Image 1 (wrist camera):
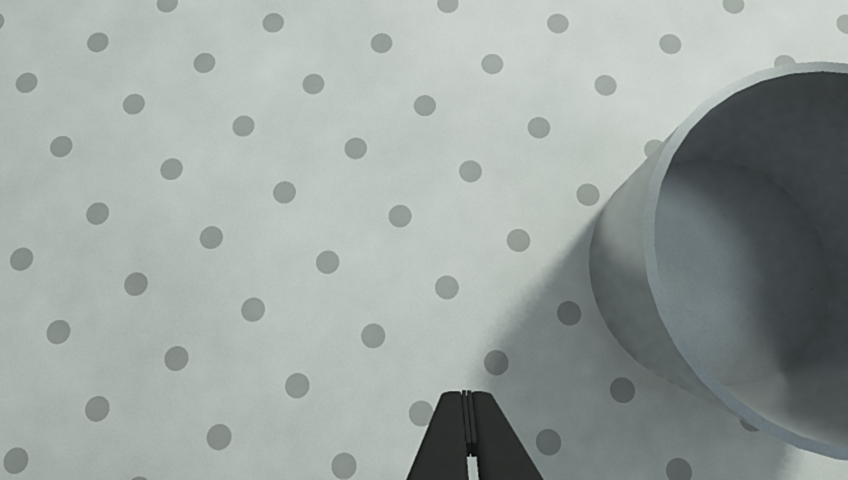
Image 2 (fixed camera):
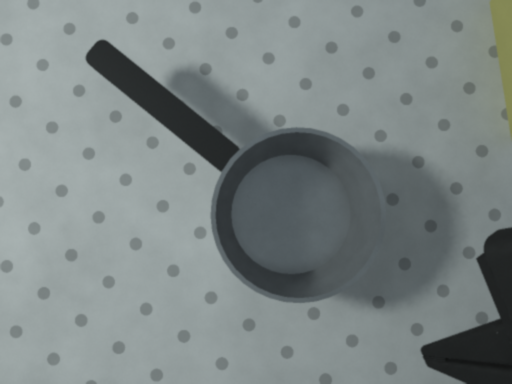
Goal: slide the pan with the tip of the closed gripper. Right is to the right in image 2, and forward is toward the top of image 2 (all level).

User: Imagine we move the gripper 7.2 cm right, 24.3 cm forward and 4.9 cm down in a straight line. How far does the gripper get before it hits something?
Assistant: All the way
